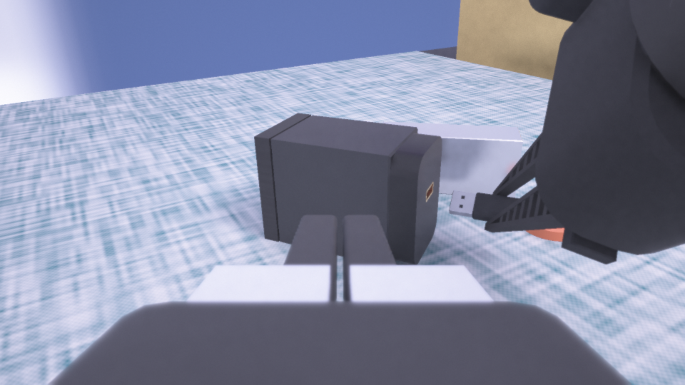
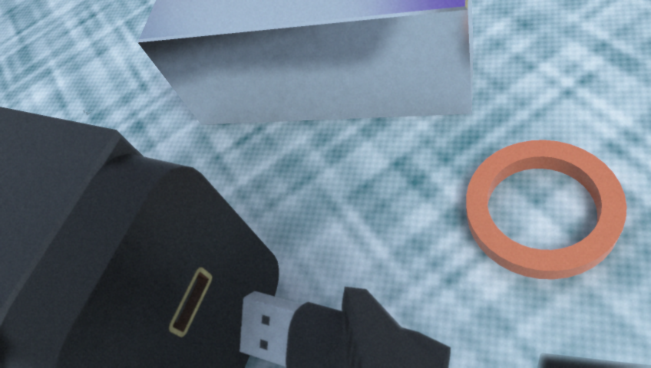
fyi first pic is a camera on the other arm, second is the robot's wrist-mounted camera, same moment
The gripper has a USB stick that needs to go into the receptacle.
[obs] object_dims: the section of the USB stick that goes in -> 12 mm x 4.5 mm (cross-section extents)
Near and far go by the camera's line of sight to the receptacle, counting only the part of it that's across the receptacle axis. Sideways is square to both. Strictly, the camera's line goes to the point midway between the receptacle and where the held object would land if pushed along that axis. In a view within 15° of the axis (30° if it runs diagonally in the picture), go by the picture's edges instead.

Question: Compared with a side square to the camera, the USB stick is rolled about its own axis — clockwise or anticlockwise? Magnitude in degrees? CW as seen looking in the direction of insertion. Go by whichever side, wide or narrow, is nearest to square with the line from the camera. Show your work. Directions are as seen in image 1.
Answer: Across its tip, its midline runs from x=449, y=212 to x=453, y=192
Square to the camera, that would run from x=449, y=213 to x=453, y=190
So it's rolled about 25° clockwise
Answer: 25° clockwise
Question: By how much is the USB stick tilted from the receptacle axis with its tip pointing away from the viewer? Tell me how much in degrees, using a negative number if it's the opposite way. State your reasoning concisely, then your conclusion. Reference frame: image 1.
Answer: If it were straight, the USB stick would be seen about 80° from end-on
It's seen about 82° from end-on
Its tail end leans 82 - 80 = 2° away from the viewer, so its tip points toward the viewer
Answer: -2
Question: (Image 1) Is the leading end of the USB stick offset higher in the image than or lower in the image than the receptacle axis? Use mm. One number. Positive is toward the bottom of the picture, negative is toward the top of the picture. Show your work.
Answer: Tip at x=451, y=202, receptacle at x=429, y=191
Gap along the axis ≈ 11.7 mm
Pushed straight in, it lands at x=429, y=198
Its miss has a component of 6.5 px toward the bottom of the picture
Scale that way ≈ 1.88 px/mm
Offset = 6.5 / 1.88 = 3.5 mm
Answer: 3.5
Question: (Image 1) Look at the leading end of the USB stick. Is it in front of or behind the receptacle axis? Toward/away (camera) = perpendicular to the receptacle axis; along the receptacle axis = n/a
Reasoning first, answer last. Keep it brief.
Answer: Image 1: tip at x=451, y=202, receptacle at x=429, y=191
Image 2: tip at x=246, y=320, receptacle at x=191, y=301
Let g be the gap along the axis, d the offset away from image 1's camera, and s the offset downward in image 1
s ≈ 3.5 mm
In image 1 it looks 11.9 mm out along the axis: 0.98 g + 0.22 d = 11.9
In image 2 it looks -0.1 mm across the axis (down is positive): -0.83 d + 0.56 s = -0.1
Solving: g = 11.6 mm, d = 2.5 mm
Answer: behind
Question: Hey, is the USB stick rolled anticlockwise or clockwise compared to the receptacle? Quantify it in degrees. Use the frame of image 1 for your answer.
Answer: 38° anticlockwise
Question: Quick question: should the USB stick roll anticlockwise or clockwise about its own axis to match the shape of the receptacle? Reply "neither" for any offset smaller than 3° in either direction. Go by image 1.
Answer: clockwise
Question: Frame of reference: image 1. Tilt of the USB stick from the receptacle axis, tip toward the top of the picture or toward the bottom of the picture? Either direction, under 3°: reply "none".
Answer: none
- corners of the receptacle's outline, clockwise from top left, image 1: x=433, y=183, x=432, y=191, x=426, y=200, x=426, y=192
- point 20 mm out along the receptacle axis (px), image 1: x=467, y=198
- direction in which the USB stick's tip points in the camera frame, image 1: [-0.92, -0.14, 0.36]
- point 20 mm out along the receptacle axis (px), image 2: x=272, y=330
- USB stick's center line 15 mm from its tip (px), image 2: x=311, y=340
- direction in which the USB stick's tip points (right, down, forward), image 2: [-0.91, -0.16, 0.39]
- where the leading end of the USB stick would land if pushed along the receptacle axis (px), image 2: x=201, y=305
